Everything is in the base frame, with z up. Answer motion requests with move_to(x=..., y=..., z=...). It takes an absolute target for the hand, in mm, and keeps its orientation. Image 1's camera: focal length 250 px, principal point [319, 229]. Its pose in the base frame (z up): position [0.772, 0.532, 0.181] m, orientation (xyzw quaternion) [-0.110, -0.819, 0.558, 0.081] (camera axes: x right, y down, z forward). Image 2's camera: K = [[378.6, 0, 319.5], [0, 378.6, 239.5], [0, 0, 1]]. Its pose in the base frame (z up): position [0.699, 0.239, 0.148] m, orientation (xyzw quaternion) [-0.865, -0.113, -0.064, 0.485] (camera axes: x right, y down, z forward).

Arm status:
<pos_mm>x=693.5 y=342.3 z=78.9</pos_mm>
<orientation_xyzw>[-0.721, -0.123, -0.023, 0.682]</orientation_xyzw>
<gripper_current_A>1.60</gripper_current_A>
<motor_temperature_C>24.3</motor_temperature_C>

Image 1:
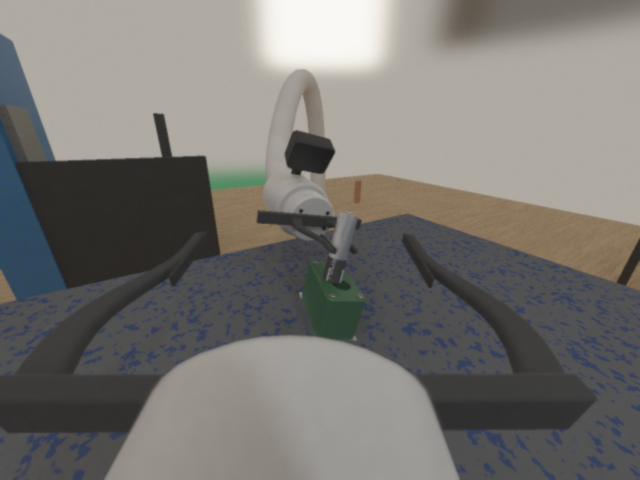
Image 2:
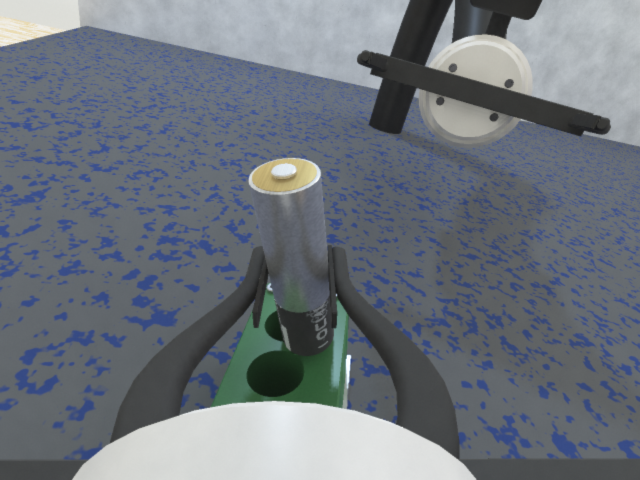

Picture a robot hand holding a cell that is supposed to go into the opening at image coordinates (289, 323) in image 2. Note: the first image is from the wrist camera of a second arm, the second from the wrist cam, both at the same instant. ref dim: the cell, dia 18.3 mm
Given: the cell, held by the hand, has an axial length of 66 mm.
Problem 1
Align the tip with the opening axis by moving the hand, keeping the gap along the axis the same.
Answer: move_to(x=685.5, y=348.4, z=77.1)

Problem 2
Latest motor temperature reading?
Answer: 24.3 C
